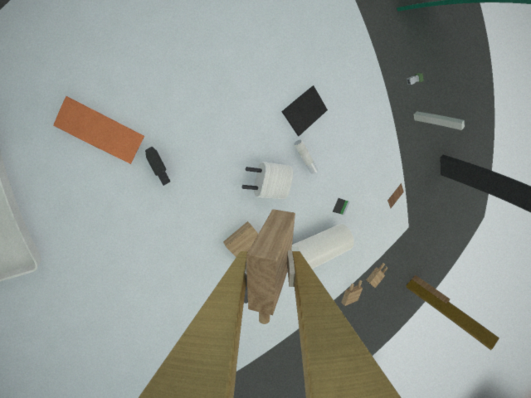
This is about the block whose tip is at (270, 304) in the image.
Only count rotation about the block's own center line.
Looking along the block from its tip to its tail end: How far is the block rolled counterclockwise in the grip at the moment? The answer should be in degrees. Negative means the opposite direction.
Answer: 15

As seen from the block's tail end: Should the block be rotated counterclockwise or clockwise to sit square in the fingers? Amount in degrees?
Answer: counterclockwise, 15°
